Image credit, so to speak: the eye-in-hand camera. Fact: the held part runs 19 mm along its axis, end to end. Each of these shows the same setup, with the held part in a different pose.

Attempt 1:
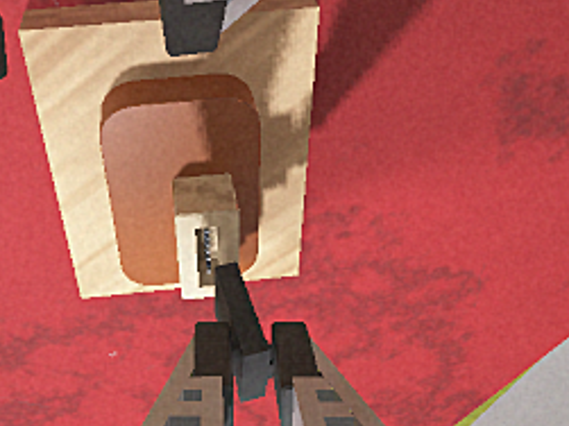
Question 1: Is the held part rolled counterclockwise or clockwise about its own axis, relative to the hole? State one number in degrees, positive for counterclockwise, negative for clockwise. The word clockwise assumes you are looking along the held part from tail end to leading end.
-0.1
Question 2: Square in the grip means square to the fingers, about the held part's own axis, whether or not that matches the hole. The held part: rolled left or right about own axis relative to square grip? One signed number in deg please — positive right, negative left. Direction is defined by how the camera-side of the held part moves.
0.1
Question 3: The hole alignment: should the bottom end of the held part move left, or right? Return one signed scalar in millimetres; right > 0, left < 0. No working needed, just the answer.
-2.2

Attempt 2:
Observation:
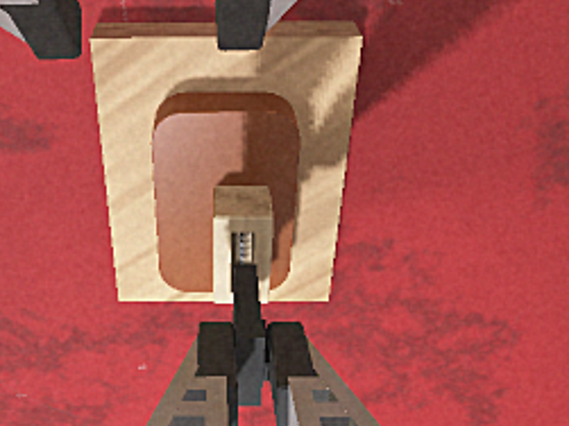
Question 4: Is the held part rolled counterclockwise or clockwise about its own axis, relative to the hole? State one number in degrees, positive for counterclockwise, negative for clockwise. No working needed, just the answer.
0.0
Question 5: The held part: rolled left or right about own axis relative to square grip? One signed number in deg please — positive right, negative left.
0.0
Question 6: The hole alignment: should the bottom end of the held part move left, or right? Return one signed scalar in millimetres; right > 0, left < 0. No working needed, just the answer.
0.0

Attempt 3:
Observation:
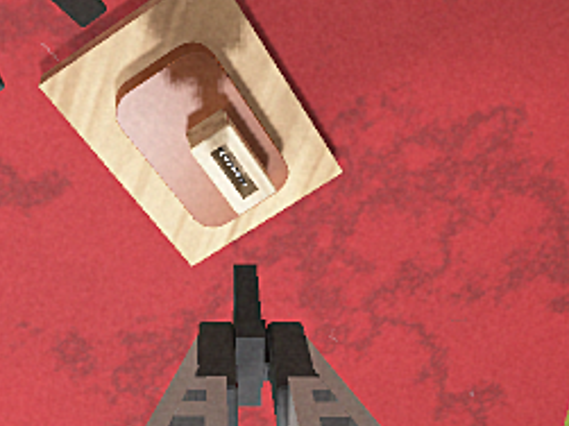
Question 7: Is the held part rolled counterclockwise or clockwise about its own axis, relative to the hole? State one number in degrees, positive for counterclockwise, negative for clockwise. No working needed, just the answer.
-31.9
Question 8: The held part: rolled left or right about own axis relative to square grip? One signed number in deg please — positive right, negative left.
0.0
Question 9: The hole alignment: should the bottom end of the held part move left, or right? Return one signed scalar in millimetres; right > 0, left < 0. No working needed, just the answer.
7.5

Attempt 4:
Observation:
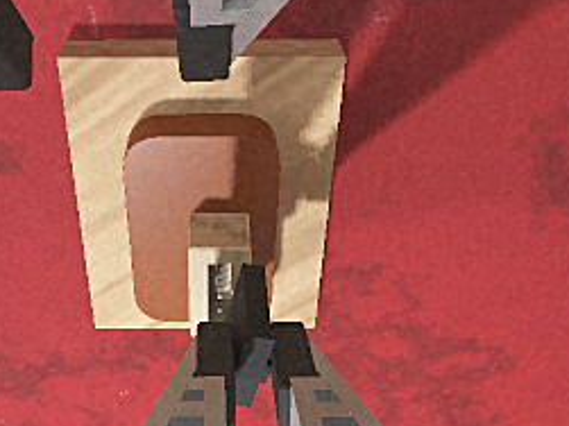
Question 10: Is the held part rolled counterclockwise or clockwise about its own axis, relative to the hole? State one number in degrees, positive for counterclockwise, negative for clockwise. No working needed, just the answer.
-11.6
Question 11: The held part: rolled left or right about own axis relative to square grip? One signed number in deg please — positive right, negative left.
11.6
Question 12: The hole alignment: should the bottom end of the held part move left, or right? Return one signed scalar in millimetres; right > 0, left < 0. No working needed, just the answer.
-5.0

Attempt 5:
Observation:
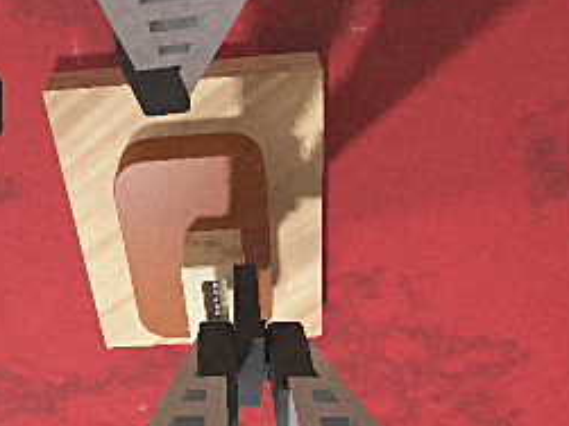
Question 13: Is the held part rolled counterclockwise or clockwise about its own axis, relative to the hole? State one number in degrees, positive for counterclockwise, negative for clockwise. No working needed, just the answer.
-4.2
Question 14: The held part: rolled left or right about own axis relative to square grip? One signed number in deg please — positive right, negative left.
-0.6
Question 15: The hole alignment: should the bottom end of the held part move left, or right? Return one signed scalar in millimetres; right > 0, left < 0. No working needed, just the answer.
-5.8

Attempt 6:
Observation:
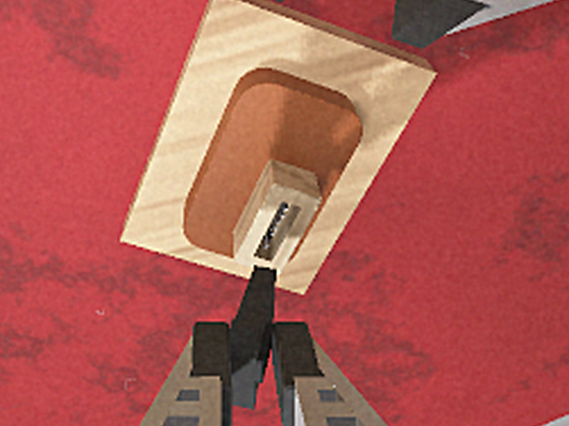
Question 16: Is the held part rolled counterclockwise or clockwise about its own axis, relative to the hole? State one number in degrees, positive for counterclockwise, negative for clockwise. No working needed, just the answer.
20.8
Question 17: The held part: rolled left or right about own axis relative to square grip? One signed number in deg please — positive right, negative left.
0.6
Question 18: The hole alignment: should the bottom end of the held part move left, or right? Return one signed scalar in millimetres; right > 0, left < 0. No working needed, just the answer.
4.5

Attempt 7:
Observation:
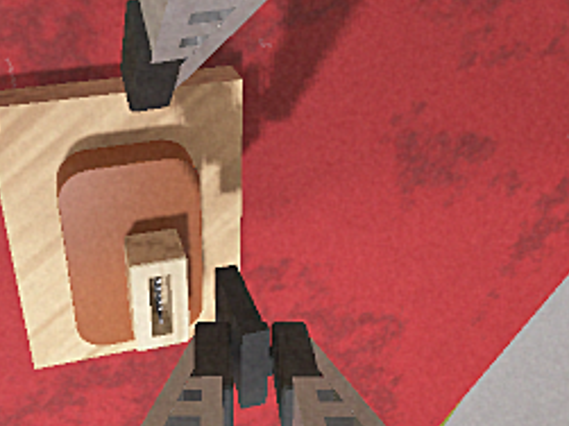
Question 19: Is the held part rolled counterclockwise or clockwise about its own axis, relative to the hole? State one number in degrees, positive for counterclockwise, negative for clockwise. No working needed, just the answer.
0.0
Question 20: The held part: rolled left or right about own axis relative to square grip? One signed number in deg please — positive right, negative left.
-0.4
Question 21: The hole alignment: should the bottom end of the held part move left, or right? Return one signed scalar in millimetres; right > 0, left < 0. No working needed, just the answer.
-13.4

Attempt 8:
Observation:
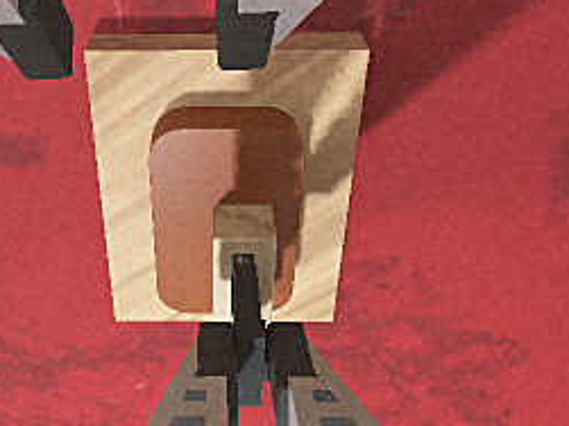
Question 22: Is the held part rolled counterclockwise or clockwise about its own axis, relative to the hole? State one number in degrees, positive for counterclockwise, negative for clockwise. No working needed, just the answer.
0.0
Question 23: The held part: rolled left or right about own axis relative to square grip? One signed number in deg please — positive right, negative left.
0.0
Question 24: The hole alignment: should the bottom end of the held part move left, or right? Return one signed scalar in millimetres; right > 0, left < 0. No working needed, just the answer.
0.0
